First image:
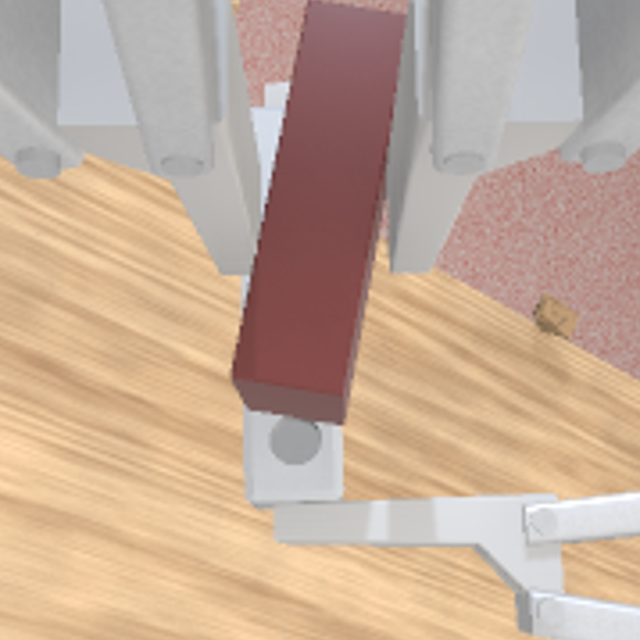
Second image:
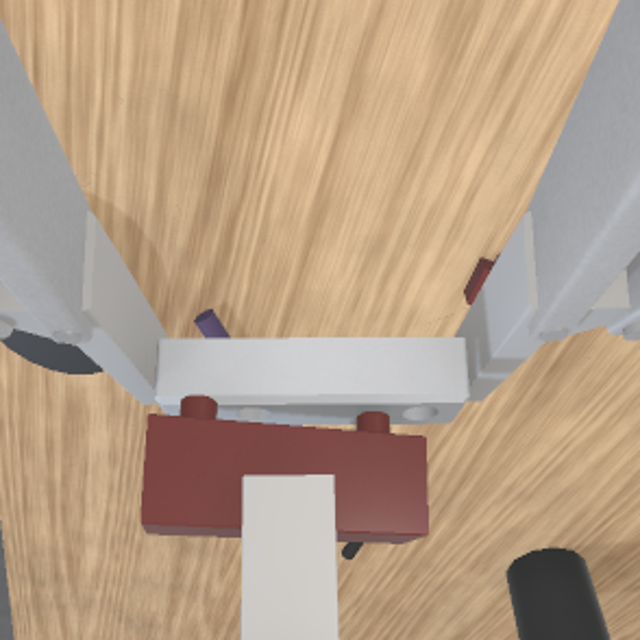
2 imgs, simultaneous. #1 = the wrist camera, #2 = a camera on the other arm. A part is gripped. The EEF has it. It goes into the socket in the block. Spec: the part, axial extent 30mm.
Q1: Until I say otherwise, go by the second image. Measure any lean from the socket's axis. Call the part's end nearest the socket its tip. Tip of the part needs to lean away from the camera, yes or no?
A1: Yes
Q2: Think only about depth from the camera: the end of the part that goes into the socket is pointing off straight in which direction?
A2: Toward the camera
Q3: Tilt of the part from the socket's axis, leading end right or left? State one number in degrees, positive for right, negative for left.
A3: +1
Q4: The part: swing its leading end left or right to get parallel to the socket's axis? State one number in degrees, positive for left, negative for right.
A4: +1
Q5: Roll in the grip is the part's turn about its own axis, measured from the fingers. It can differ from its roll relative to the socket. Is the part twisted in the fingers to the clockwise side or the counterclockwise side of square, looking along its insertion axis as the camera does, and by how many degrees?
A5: the clockwise side, 11 degrees
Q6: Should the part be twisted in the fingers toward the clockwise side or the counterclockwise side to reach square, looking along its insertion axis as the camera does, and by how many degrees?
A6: the counterclockwise side, 11 degrees
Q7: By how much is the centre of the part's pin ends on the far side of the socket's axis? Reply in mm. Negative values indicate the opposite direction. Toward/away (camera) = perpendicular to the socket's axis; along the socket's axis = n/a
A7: -7.0
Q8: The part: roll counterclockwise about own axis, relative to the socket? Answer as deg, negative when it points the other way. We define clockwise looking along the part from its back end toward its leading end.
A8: -12
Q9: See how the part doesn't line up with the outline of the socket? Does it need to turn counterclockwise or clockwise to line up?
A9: counterclockwise
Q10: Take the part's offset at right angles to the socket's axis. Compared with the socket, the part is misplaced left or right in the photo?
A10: Left
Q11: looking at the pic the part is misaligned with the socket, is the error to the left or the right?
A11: to the left
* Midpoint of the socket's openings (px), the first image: (292, 326)
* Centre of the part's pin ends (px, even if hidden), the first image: (330, 260)
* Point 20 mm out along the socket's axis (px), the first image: (287, 291)
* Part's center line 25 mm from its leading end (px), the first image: (325, 200)
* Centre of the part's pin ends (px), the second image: (289, 408)
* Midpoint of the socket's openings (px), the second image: (337, 414)
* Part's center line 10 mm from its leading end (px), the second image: (288, 450)
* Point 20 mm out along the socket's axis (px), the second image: (339, 493)
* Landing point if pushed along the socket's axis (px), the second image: (289, 403)
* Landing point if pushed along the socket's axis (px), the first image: (330, 262)
